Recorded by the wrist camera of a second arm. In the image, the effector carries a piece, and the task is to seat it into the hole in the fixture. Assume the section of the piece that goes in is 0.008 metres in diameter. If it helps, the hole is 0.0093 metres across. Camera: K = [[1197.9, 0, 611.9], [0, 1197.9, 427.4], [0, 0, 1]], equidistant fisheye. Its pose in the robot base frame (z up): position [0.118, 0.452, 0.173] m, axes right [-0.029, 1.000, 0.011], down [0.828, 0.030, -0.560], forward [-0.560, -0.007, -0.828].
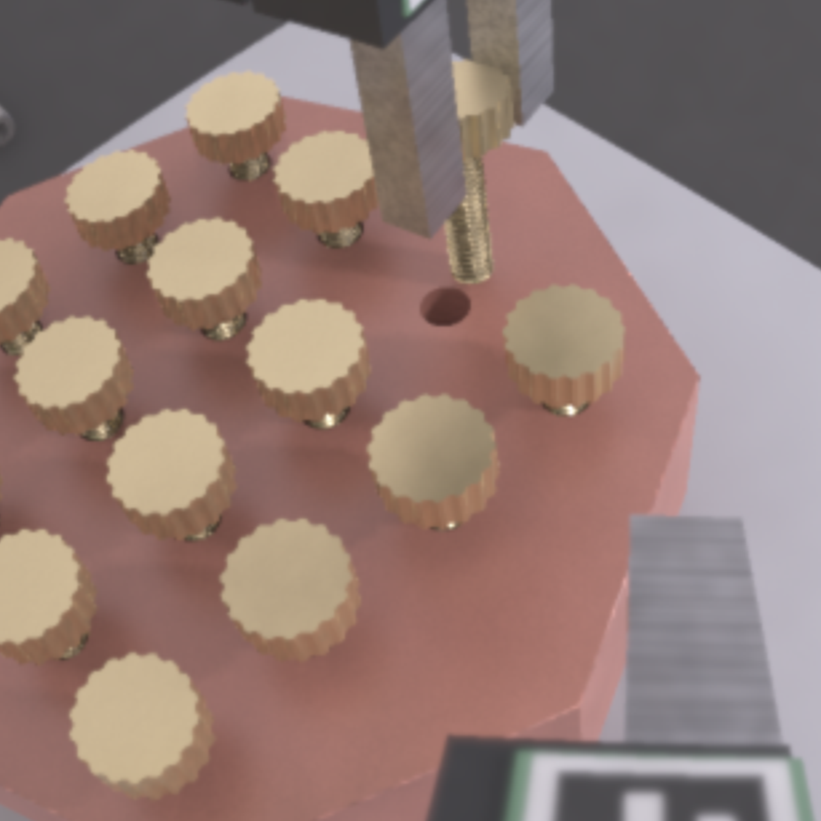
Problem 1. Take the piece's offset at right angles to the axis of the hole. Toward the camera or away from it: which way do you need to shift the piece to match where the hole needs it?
Toward
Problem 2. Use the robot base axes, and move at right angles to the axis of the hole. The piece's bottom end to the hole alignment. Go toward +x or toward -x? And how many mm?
7.9 mm +x
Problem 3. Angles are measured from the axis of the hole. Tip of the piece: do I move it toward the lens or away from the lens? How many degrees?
Away from the lens, 9°
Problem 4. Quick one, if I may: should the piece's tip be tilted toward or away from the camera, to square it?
Away
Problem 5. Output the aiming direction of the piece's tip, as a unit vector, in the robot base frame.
[0.16, 0.03, -0.99]
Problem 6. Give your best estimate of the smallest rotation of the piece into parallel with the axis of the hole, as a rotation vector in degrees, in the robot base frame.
[-1, 9, 0]
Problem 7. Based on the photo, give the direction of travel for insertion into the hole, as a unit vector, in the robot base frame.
[0.00, 0.00, -1.00]
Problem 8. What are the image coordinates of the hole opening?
x=445, y=306
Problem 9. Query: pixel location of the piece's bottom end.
x=472, y=271
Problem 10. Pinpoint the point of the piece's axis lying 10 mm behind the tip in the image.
x=467, y=228
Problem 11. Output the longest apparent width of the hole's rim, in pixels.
52
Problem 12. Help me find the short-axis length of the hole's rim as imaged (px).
39
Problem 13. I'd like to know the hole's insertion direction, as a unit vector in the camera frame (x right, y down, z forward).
[-0.01, 0.56, 0.83]
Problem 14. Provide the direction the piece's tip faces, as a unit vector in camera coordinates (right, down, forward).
[0.01, 0.68, 0.73]
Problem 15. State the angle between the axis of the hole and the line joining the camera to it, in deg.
40
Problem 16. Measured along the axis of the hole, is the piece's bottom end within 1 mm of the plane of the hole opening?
Yes
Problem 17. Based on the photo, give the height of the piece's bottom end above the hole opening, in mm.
0.7
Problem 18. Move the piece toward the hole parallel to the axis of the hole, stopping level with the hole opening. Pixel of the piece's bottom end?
x=472, y=274
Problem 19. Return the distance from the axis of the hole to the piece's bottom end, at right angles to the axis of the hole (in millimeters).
8.9
